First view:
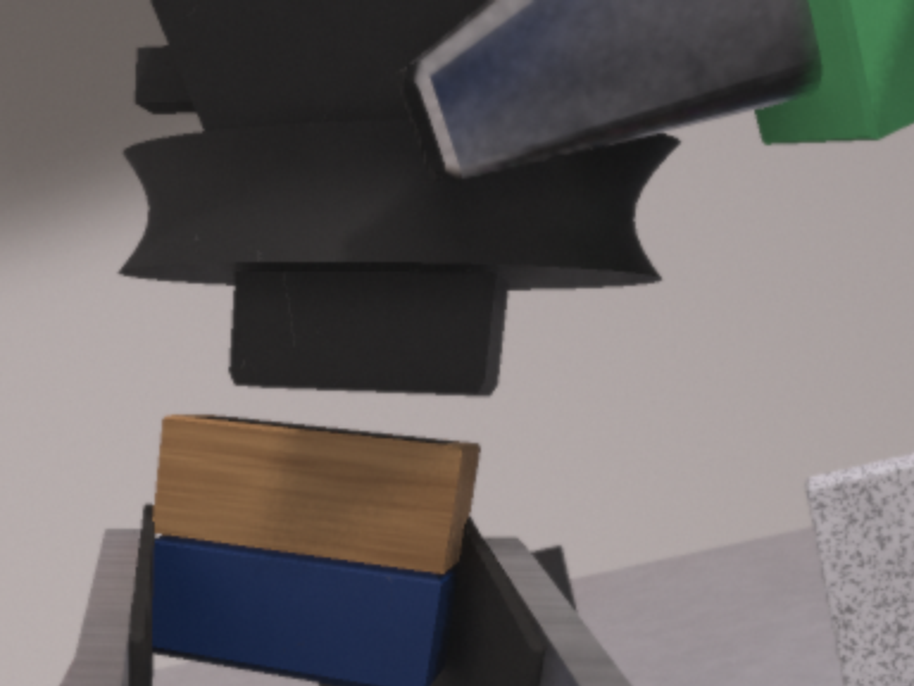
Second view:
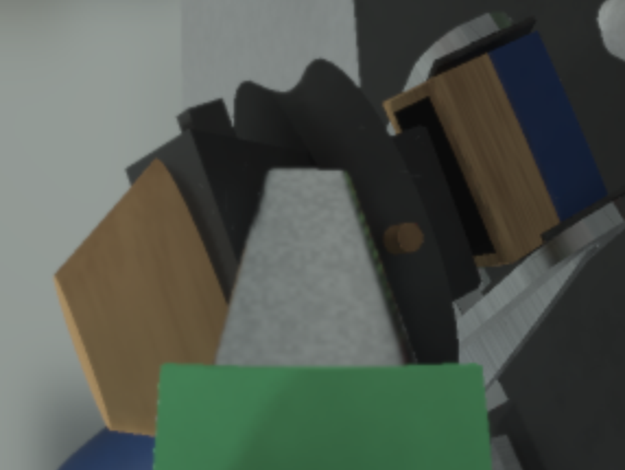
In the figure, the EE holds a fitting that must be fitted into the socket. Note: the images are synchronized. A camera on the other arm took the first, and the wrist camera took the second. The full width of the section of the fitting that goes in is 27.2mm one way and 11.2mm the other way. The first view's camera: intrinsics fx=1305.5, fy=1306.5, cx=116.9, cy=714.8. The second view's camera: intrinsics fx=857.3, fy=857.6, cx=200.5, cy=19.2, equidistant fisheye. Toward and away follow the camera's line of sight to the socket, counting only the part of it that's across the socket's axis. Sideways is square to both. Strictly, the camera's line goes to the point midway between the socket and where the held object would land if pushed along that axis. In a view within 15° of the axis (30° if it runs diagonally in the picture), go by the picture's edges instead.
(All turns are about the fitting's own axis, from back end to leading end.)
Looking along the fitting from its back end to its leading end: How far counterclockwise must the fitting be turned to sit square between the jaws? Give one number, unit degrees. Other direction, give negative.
+28.1
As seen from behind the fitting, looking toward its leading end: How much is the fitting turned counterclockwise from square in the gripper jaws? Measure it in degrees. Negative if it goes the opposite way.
-28.1
